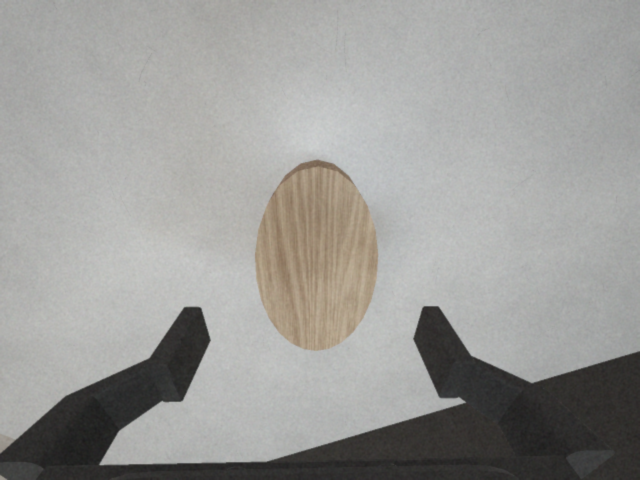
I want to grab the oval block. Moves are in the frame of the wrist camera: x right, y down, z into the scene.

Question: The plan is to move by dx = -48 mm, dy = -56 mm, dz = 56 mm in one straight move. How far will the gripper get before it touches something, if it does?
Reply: About 55 mm

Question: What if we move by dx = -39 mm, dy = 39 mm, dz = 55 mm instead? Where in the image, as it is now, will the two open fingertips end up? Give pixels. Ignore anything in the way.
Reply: (189, 350) and (333, 349)

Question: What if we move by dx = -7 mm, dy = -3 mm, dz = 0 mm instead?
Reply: (192, 318) and (403, 317)

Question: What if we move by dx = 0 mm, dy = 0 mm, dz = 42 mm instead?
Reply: (237, 301) and (391, 301)

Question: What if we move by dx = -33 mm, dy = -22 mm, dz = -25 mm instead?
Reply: (88, 289) and (359, 289)

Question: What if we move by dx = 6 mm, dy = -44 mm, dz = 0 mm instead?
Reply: (219, 234) and (429, 235)

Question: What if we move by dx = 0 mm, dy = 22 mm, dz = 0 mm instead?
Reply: (206, 370) and (417, 368)

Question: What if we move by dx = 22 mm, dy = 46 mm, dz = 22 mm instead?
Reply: (262, 389) and (439, 387)
